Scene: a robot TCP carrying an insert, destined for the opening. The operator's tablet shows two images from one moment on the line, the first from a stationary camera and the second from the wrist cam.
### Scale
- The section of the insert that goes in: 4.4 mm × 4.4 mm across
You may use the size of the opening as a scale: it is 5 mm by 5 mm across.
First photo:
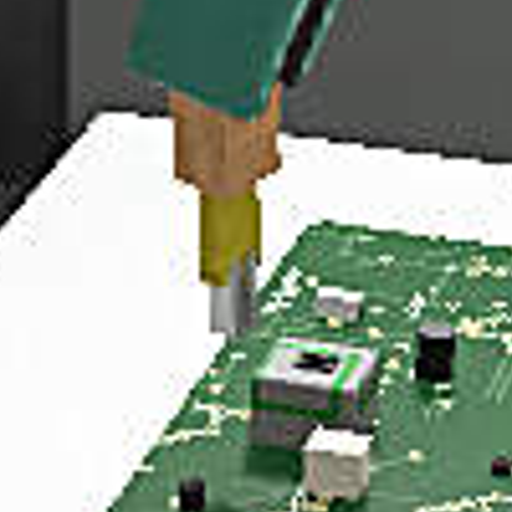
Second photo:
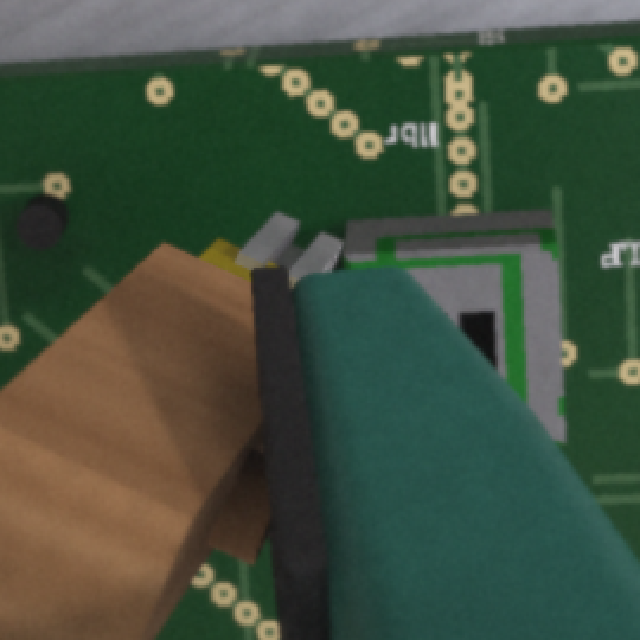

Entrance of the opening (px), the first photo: (317,363)

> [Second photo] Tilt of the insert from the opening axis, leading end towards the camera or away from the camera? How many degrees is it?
Away, 1.5°
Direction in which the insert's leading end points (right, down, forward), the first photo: [0.09, 0.85, 0.53]

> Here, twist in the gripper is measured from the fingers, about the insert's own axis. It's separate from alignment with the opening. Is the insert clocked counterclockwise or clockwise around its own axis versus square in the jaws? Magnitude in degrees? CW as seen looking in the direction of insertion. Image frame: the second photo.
Clockwise, 26.9°
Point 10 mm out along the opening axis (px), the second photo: (456,402)
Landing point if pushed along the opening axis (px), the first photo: (231,381)
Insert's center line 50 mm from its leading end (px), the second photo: (64,535)
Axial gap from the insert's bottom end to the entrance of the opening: 7.1 mm
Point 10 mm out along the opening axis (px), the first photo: (321,289)
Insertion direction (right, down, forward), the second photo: [0.14, -0.29, 0.95]
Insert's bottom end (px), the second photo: (297,258)
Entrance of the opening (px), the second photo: (455,351)

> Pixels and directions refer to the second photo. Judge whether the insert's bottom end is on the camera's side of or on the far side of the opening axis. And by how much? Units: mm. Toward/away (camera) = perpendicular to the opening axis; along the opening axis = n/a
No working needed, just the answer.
Camera's side, 7.3 mm

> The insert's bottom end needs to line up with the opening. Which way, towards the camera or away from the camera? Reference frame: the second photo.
Away

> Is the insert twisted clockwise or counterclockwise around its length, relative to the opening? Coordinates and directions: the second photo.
Clockwise
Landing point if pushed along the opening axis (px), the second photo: (303,228)
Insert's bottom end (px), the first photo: (233,329)

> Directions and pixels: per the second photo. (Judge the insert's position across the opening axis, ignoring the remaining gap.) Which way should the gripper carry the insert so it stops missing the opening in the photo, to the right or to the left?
It should carry it to the right.

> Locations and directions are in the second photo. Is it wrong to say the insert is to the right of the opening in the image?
Yes
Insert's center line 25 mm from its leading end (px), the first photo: (226,150)

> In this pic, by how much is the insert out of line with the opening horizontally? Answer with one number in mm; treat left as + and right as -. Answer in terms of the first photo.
+10.5 mm

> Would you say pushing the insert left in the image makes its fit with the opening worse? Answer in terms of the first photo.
Yes

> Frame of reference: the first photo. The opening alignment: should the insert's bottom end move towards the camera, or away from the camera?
Away
